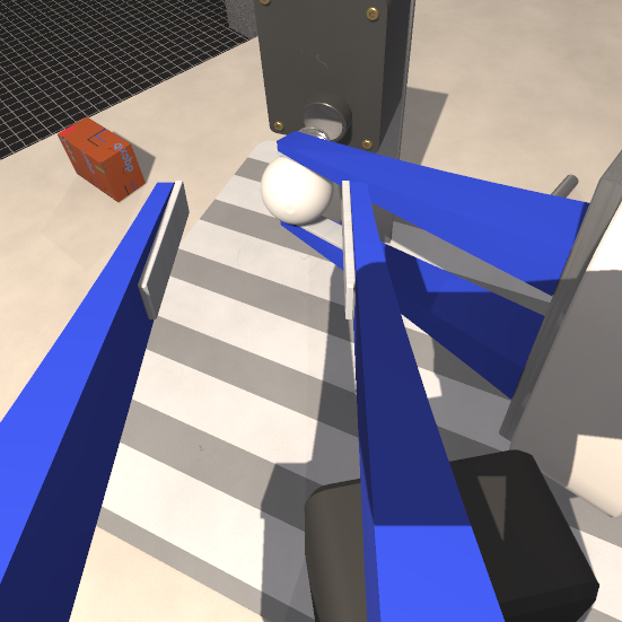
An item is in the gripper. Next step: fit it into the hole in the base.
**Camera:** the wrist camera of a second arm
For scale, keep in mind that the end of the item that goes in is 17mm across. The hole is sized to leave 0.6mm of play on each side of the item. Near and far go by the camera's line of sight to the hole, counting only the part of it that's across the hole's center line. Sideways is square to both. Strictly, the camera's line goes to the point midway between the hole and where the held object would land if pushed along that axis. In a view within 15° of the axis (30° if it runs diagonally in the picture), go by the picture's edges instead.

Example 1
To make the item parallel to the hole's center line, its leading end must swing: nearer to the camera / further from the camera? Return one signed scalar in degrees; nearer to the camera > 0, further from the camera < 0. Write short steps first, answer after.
If it were straight, the item would be seen about 45° from end-on
It's seen about 31° from end-on
Its rear end leans 45 - 31 = 14° nearer to the camera, so its leading end points further from the camera
So: 14
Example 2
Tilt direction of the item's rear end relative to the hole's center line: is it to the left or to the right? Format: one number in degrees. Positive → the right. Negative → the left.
6
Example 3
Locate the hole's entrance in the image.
(322, 123)
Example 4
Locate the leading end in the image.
(312, 142)
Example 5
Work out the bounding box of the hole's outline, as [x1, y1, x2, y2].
[303, 106, 342, 140]
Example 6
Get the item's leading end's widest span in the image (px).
36
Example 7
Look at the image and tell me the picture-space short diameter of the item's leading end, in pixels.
30
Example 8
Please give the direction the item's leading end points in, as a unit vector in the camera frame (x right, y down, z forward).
[0.15, -0.61, 0.78]
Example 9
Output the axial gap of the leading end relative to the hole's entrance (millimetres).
12.6
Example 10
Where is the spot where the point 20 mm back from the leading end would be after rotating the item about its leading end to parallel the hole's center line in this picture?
(295, 172)
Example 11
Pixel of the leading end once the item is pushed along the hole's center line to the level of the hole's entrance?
(322, 125)
